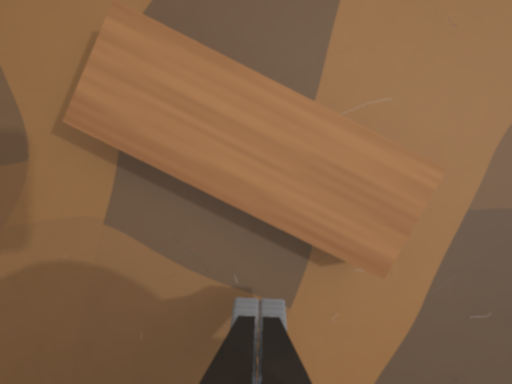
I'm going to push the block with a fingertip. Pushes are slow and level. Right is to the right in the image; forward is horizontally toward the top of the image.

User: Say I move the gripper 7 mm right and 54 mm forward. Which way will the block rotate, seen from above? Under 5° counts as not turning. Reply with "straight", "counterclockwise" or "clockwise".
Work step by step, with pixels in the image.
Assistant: The push goes from (259, 307) to (281, 133).
In the image, it goes mostly up.
The center of mass is at (254, 145).
The push's line passes right of the center of mass.
Pushing up, right of the center of mass, turns it counterclockwise.
Answer: counterclockwise

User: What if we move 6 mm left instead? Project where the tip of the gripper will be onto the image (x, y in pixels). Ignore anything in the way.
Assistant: (239, 306)

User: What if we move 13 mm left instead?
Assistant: (219, 306)
